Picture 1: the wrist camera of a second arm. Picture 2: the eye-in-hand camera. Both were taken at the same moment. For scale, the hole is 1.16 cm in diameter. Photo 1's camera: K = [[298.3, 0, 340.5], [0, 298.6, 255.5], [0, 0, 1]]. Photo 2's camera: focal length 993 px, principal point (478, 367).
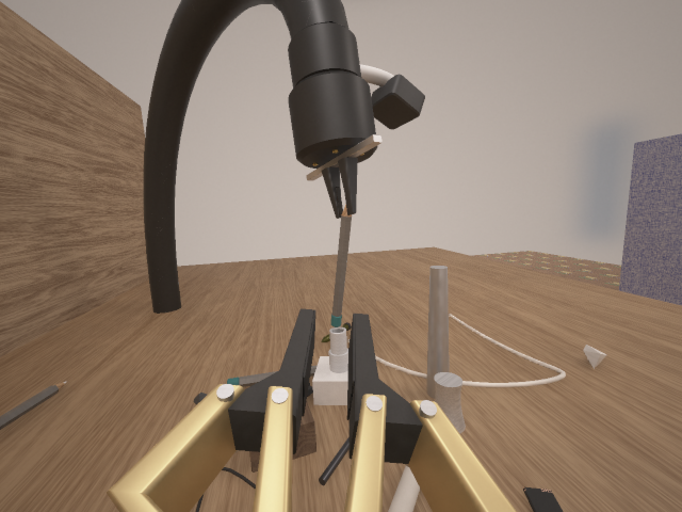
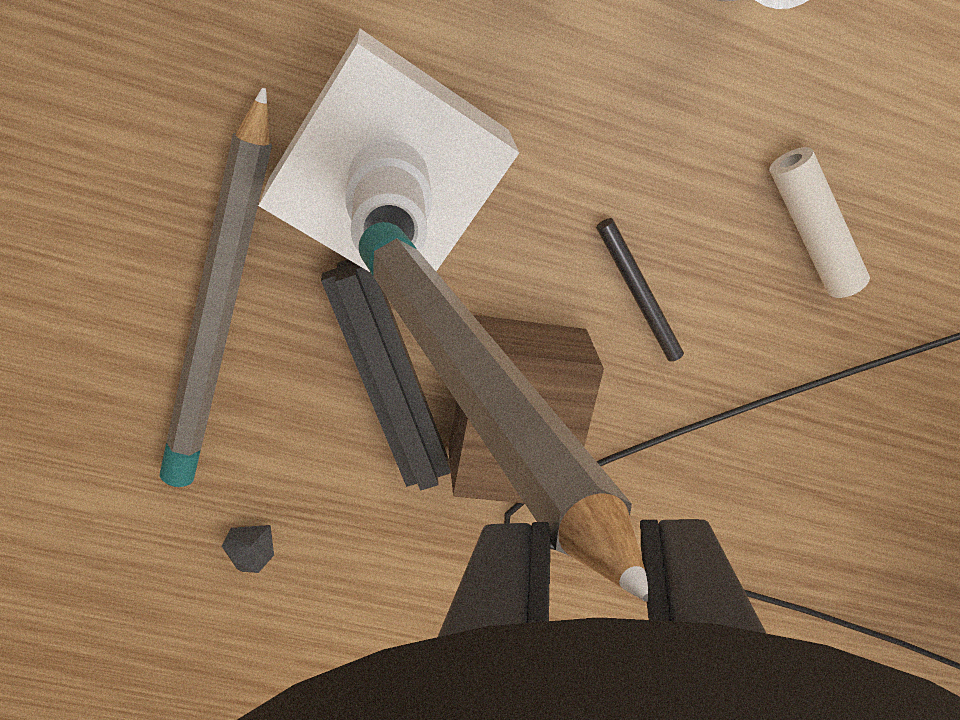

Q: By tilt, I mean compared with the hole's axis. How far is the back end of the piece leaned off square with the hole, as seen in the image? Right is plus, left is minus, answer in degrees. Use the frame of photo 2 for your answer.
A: 13°
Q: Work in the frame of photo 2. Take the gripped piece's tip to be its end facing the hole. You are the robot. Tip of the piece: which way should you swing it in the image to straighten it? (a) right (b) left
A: a
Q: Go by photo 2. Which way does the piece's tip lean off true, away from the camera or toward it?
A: Away
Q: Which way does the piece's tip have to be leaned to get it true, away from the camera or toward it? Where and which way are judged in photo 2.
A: Toward
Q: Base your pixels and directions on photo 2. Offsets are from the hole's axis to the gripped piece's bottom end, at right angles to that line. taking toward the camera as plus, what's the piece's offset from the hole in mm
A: -1.4 mm
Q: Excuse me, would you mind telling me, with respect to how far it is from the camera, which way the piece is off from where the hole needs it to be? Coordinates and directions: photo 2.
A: Too far from the camera
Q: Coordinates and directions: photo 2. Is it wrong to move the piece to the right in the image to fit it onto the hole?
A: No
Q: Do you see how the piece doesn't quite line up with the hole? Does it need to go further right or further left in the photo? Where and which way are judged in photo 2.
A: It needs to go further right.
